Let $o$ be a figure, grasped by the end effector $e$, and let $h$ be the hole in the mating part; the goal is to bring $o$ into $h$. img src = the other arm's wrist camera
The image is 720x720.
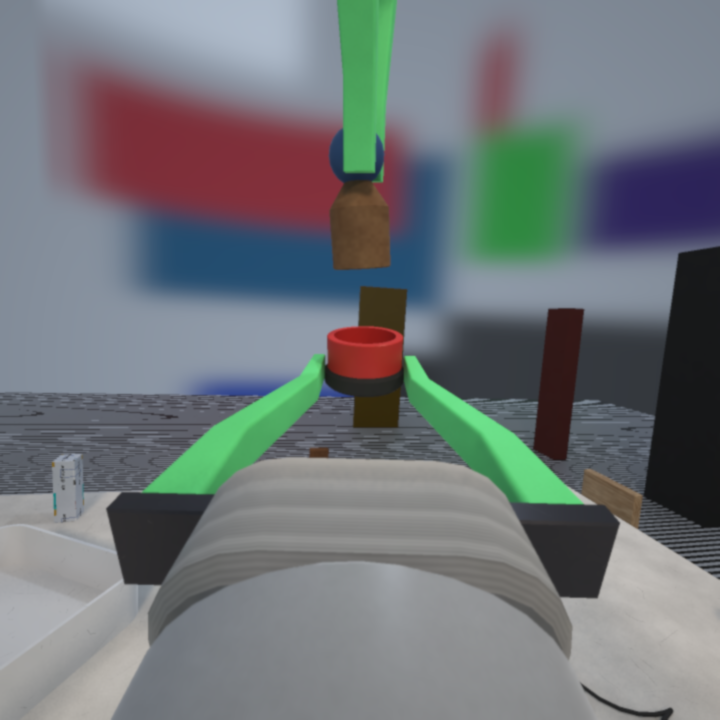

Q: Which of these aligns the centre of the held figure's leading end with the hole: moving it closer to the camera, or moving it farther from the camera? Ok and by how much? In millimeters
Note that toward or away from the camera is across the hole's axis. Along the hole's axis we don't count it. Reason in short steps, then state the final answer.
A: Leading end at (361, 267), hole at (365, 335)
Gap along the axis ≈ 30.9 mm
Pushed straight in, it lands at (360, 334)
Its miss has a component of 0.2 px farther from the camera
Scale that way ≈ 0.55 px/mm
Offset = 0.2 / 0.55 = 0.4 mm
So: 0.4 mm closer
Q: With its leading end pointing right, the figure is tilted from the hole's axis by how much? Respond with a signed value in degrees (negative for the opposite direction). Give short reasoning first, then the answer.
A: Leading end at (361, 267)
30 mm back along its center line: (358, 195)
If it were straight, that would be at (363, 194)
The difference has a component of 4.9 px left
At about 2.37 px/mm, that's 4.9 / 2.37 = 2.1 mm
Its tail end leans asin(2.1 / 30) = 4° that way, so its leading end points right
So: 4
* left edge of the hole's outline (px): (334, 334)
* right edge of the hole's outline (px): (396, 335)
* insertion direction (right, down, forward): [-0.02, 0.95, 0.32]
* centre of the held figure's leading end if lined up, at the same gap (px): (366, 268)
